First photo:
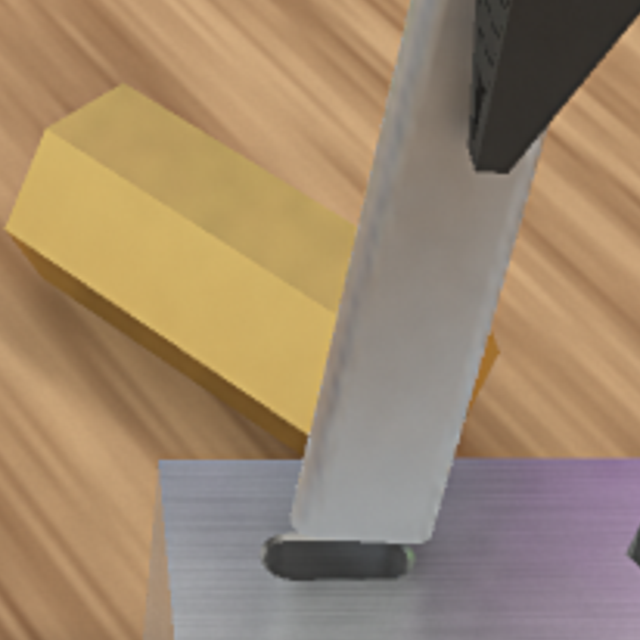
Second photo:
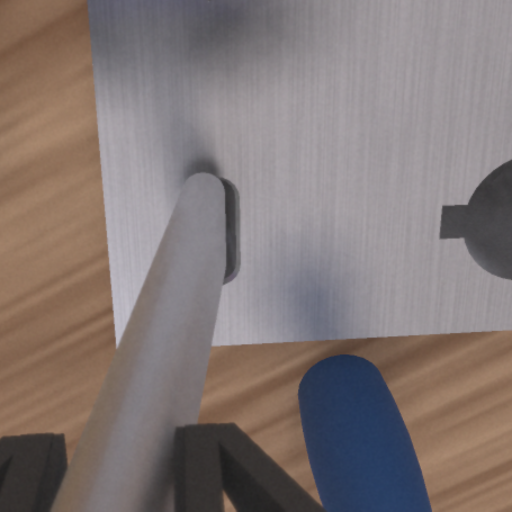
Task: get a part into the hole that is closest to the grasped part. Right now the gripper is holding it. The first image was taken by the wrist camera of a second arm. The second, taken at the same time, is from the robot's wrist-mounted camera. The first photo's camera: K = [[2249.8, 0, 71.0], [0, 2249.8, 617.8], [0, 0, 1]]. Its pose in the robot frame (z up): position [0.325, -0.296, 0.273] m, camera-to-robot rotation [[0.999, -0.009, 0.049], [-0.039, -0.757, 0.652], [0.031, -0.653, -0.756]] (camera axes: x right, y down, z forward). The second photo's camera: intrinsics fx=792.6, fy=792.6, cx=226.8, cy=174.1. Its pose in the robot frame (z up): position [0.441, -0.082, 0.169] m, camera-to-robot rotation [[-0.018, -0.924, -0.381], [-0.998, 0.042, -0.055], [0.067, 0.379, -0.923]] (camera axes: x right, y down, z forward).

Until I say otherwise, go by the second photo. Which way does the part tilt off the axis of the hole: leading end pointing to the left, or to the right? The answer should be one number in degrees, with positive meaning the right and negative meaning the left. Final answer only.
8
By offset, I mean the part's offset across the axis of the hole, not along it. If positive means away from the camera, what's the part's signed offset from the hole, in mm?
-3.2 mm
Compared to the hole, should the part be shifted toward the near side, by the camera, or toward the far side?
Toward the far side, 3.2 mm.
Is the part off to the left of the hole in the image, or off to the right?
It's off to the left.
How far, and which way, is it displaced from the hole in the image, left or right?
1.8 mm left
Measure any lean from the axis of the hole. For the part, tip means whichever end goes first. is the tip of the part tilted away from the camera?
yes
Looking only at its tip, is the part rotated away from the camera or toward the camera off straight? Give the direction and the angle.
Away from the camera, 6°
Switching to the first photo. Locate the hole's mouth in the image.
(337, 556)
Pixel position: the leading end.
(361, 525)
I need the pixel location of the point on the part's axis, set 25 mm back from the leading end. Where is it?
(399, 377)
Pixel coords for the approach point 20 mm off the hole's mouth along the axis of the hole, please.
(355, 454)
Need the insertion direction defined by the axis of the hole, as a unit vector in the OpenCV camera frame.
[-0.03, 0.65, 0.76]
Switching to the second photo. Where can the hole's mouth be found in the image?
(215, 232)
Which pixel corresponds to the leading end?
(204, 228)
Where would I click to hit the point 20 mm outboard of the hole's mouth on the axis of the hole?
(222, 291)
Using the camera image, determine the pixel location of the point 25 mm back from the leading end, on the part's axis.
(186, 292)
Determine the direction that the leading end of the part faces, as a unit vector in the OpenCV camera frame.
[0.07, -0.29, 0.95]
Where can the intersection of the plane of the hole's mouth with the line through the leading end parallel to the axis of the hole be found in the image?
(203, 217)
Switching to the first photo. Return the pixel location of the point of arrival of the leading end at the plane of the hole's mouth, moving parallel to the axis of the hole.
(357, 545)
